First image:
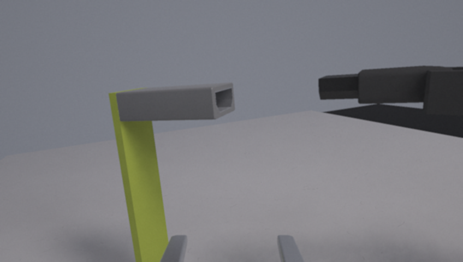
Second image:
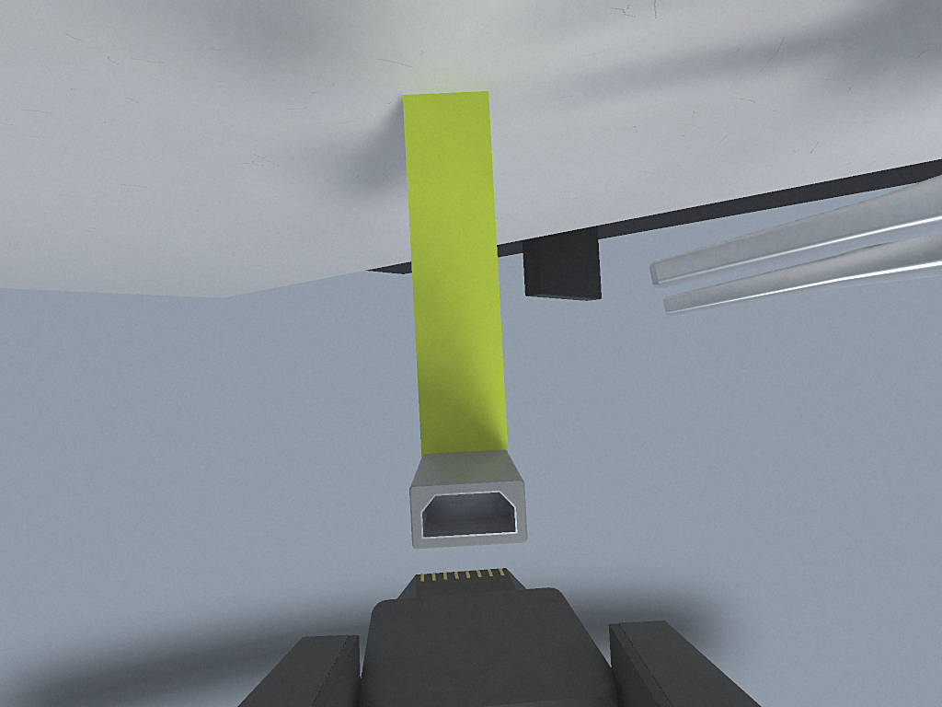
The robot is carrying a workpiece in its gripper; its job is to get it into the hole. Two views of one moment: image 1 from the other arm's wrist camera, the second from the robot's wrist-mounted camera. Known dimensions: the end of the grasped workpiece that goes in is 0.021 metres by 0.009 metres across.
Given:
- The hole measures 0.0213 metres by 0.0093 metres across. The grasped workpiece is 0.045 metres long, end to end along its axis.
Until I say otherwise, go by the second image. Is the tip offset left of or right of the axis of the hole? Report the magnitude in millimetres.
Left, 1.7 mm
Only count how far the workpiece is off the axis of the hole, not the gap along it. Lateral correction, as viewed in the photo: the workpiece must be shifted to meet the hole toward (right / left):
Right
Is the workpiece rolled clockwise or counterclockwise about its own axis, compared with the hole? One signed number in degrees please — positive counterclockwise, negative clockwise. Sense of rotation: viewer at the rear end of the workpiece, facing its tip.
0
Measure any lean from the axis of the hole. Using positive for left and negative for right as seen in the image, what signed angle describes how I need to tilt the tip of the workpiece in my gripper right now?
-4°
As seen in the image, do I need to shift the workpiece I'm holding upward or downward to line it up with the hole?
upward
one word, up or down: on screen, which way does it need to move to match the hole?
up
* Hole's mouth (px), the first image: (224, 99)
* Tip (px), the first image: (322, 87)
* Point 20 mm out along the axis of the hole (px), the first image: (264, 97)
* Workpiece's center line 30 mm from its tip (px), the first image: (400, 83)
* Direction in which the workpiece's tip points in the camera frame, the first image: [-0.91, -0.01, 0.42]
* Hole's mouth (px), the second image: (468, 514)
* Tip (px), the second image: (462, 598)
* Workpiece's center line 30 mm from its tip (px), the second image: (481, 688)
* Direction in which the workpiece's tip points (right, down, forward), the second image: [-0.09, 0.02, 1.00]
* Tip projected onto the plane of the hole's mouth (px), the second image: (461, 528)
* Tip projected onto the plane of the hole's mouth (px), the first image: (225, 92)
